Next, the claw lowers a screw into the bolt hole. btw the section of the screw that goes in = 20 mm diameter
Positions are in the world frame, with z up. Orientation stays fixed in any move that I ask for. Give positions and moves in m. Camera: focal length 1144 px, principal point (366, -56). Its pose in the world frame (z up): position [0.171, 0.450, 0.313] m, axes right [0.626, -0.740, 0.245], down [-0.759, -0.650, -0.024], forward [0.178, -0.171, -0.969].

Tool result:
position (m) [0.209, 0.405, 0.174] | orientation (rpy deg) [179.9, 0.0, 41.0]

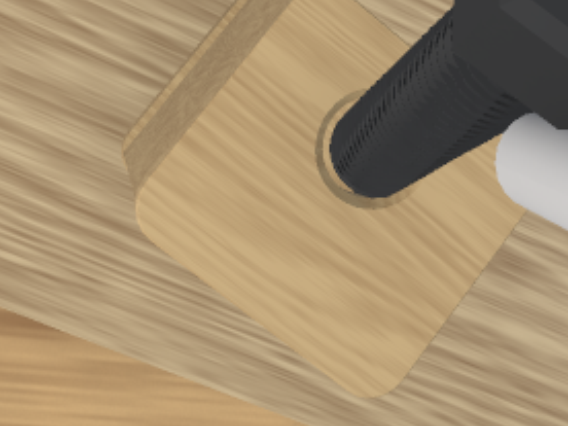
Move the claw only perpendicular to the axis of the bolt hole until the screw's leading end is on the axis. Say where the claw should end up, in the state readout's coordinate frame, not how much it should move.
[0.210, 0.404, 0.174]

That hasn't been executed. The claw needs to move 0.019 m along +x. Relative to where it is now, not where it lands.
[0.019, 0.000, 0.000]
